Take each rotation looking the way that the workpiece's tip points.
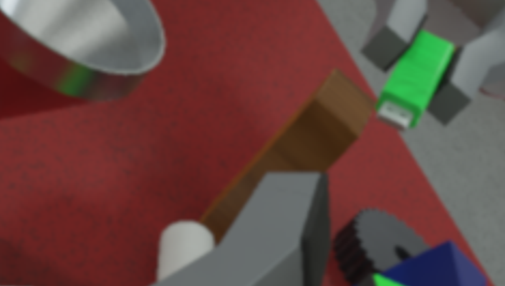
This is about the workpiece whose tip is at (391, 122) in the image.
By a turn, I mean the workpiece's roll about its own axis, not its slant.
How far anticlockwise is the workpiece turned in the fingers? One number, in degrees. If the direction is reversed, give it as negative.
-18
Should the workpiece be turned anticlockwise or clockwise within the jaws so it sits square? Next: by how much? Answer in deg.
18° anticlockwise
